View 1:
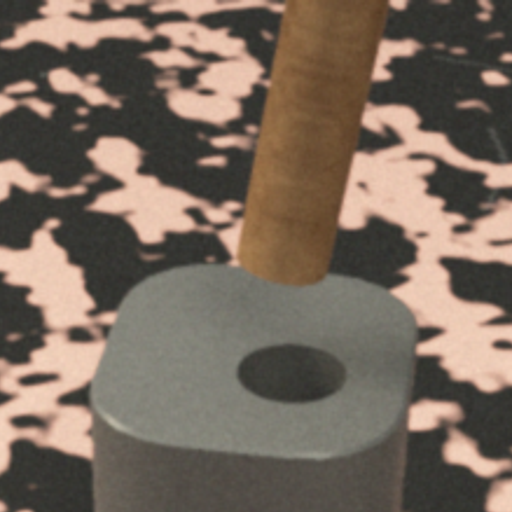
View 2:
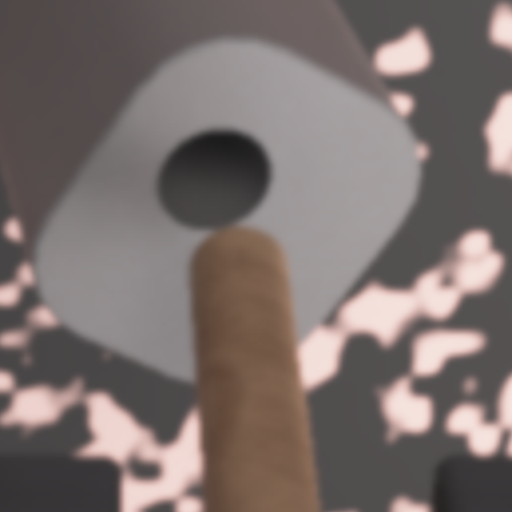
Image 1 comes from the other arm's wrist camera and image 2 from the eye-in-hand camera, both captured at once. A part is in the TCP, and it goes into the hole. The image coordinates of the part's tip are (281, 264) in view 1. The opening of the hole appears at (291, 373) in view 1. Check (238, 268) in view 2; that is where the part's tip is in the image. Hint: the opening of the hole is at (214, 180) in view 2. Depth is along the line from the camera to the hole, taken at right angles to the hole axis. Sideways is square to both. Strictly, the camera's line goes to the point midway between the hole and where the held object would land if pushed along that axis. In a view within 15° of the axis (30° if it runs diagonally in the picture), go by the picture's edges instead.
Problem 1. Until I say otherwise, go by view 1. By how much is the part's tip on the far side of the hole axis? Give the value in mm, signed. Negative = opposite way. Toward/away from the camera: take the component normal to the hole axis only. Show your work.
View 1: tip at (281, 264), hole at (291, 373)
View 2: tip at (238, 268), hole at (214, 180)
Let g be the gap along the axis, d the offset away from view 1's camera, and s the offset to the right in view 1
s ≈ -1.3 mm
In view 1 it looks 8.8 mm out along the axis: 0.85 g + 0.52 d = 8.8
In view 2 it looks -1.1 mm across the axis (right is positive): -0.76 d - 0.65 s = -1.1
Solving: g = 8.8 mm, d = 2.6 mm
So: 2.6

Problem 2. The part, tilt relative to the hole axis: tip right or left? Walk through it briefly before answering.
Tip at (281, 264)
10 mm back along its center line: (306, 146)
If it were straight, that would be at (286, 147)
The difference has a component of 20.3 px right
At about 12.44 px/mm, that's 20.3 / 12.44 = 1.6 mm
Its rear end leans asin(1.6 / 10) = 9° that way, so its tip points left
So: Left

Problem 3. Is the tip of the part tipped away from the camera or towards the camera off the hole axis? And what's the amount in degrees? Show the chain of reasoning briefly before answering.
Tip at (281, 264)
10 mm back along its center line: (306, 146)
If it were straight, that would be at (286, 147)
The difference has a component of 4.3 px away from the camera
At about 5.67 px/mm, that's 4.3 / 5.67 = 0.8 mm
Its rear end leans asin(0.8 / 10) = 5° that way, so its tip points towards the camera
So: Towards, 5 degrees

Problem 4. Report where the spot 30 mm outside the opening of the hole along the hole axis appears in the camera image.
(308, 17)

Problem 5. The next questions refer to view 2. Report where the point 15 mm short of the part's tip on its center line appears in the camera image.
(248, 381)

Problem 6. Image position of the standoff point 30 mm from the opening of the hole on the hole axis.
(310, 399)

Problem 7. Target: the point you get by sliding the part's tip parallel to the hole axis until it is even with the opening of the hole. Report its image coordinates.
(213, 210)

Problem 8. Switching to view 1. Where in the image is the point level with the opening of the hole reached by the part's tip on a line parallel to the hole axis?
(277, 357)

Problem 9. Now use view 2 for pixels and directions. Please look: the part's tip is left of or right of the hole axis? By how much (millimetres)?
Left, 1.1 mm

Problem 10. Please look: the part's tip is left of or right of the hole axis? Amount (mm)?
Left, 1.1 mm
